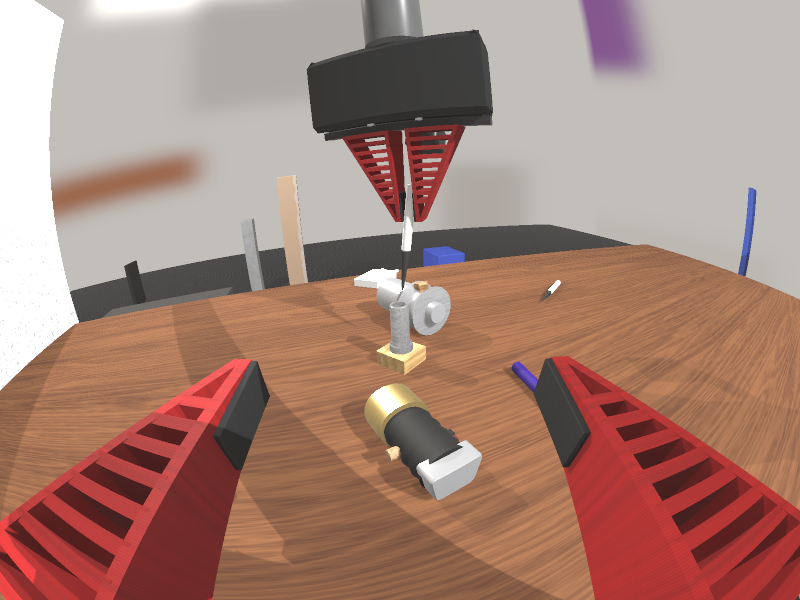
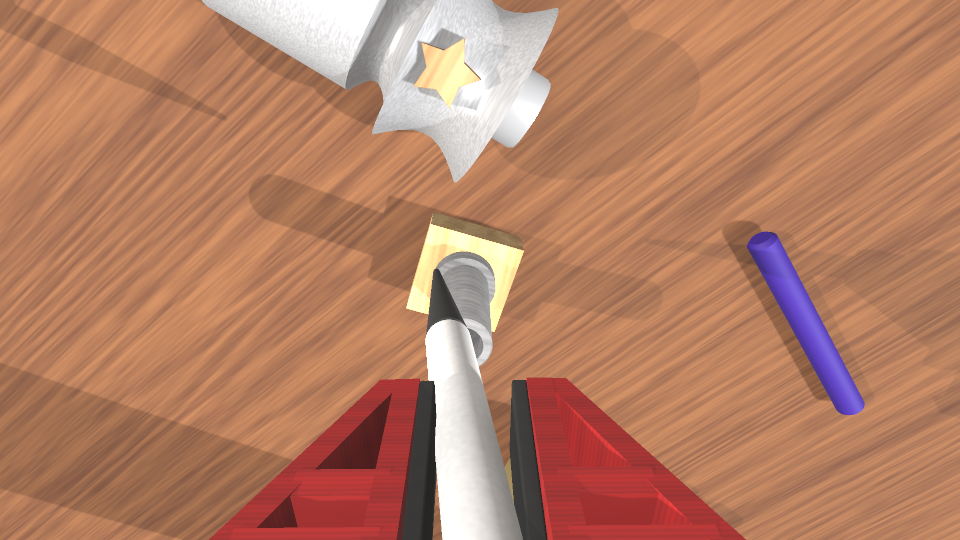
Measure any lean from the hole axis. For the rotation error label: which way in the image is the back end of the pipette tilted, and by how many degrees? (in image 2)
Right, 6°
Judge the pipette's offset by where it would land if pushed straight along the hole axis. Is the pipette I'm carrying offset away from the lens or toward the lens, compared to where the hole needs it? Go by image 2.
It's offset toward the lens.
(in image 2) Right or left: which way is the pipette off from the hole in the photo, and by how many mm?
Left, 7 mm
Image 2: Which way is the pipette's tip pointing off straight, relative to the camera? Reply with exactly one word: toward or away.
away
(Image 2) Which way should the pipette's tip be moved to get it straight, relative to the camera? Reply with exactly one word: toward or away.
toward
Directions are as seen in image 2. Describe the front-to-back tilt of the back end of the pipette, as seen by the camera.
Leaning toward the camera
